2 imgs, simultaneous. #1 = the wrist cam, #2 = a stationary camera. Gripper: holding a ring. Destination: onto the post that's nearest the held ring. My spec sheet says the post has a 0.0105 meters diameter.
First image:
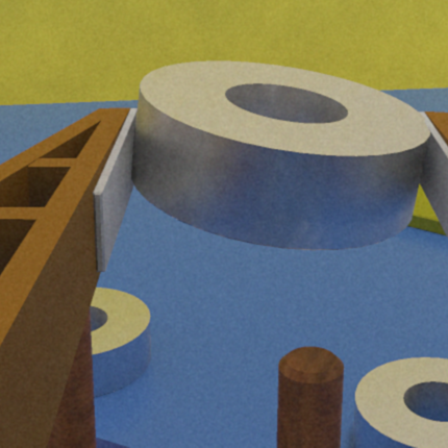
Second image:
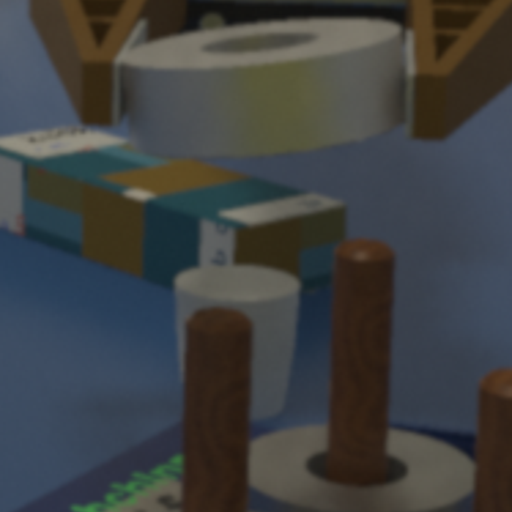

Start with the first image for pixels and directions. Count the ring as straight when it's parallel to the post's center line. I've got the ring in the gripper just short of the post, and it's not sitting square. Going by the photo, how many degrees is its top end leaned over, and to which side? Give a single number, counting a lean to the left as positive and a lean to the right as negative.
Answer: -8°
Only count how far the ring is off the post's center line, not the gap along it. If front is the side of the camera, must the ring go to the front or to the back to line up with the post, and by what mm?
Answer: To the back, 0.9 mm.
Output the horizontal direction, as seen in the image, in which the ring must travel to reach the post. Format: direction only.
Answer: right
